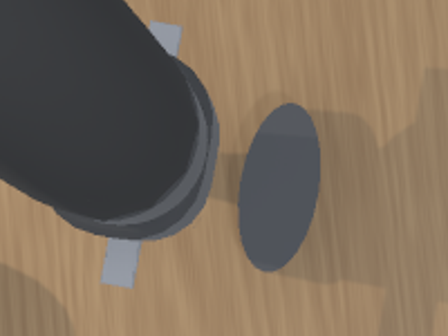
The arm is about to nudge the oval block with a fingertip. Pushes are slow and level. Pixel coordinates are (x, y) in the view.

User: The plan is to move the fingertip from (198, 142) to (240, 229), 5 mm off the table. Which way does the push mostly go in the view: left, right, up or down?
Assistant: down

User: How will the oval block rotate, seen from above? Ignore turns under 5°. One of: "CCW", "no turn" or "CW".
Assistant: CCW
